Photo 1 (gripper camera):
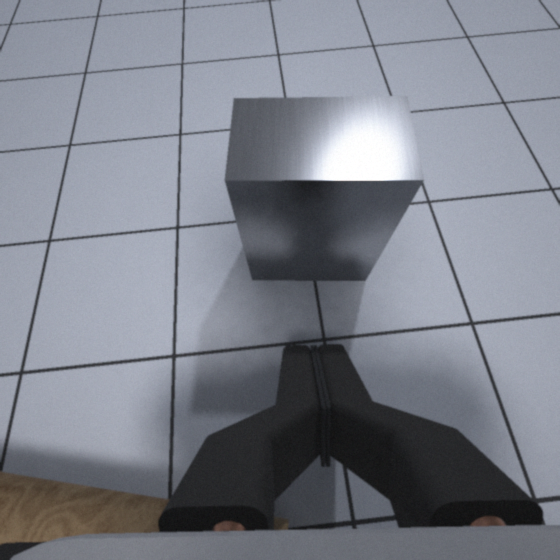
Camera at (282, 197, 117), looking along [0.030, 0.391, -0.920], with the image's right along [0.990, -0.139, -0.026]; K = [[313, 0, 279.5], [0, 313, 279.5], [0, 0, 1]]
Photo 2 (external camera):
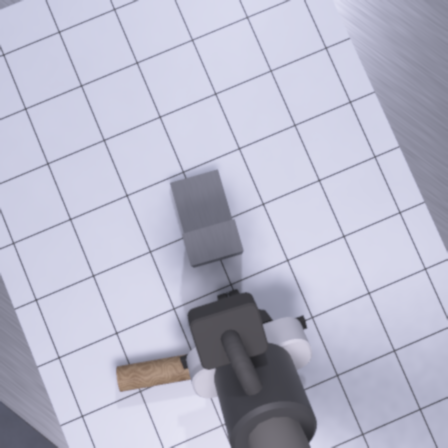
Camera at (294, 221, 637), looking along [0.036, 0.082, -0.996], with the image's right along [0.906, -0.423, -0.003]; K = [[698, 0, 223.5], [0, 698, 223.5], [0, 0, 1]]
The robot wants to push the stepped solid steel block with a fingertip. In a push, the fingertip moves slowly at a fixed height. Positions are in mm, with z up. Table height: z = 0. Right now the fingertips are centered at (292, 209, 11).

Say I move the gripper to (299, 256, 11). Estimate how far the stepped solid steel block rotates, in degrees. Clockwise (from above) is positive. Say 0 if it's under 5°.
0
